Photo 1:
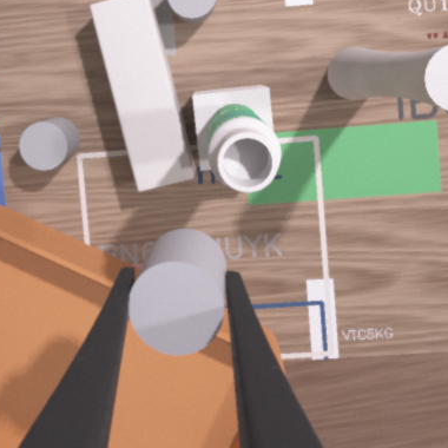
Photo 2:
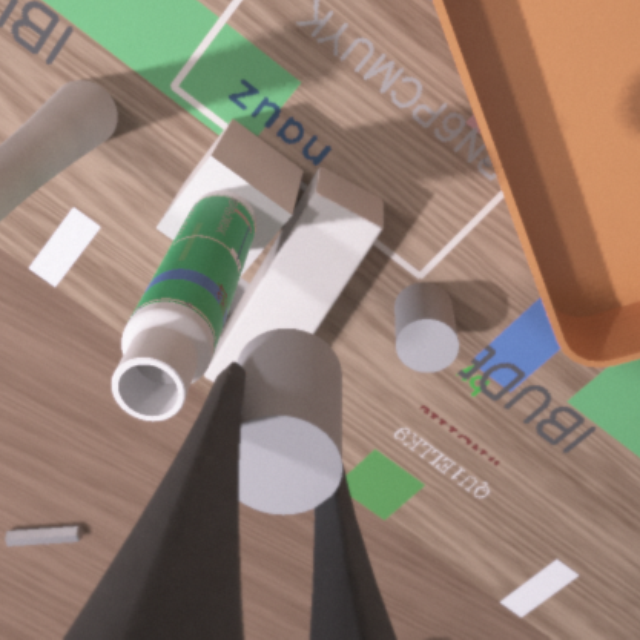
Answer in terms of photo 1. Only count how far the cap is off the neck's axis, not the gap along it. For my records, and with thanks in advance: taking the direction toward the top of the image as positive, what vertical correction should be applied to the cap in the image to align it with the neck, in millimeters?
+29.1 mm

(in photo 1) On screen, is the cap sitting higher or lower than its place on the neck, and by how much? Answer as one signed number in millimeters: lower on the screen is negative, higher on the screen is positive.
-29.1 mm

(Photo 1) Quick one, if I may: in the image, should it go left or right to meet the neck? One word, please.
right

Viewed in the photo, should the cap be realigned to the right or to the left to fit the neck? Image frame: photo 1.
Right

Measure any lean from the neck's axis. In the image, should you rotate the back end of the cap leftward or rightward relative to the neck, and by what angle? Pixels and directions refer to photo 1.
Rightward, 2.7°
